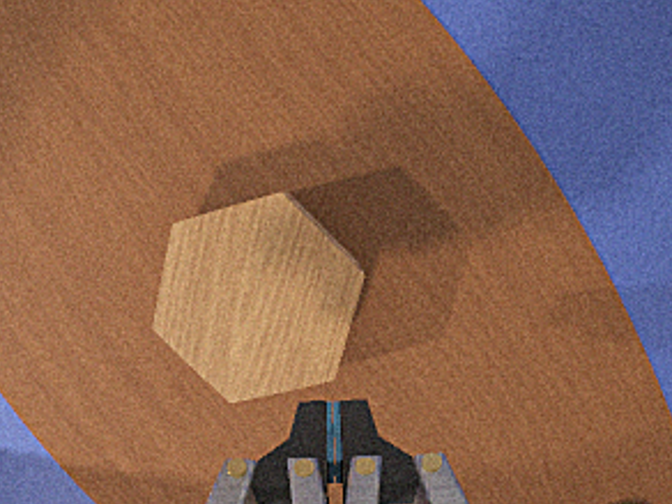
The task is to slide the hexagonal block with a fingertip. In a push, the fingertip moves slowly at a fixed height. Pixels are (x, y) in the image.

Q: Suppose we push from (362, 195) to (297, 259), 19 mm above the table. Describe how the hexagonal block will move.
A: It slides along with almost no turn.
